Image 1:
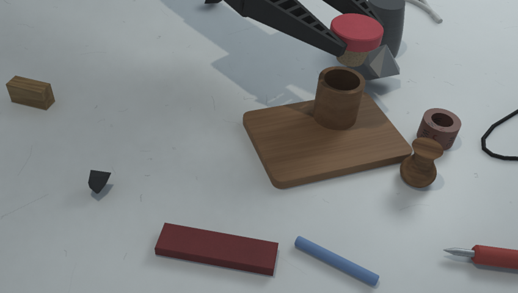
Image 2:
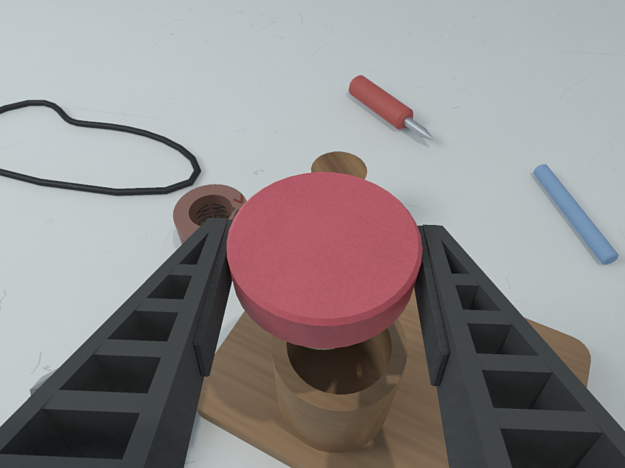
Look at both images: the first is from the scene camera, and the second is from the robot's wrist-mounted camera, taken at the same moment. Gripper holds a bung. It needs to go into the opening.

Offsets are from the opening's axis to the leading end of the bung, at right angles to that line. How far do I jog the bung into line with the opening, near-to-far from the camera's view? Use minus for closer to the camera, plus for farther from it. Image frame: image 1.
-4 mm
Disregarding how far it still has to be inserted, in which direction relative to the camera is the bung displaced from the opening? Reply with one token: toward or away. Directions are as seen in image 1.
away
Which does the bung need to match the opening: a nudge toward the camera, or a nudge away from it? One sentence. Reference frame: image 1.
It needs a nudge toward the camera.
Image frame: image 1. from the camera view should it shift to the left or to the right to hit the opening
to the left
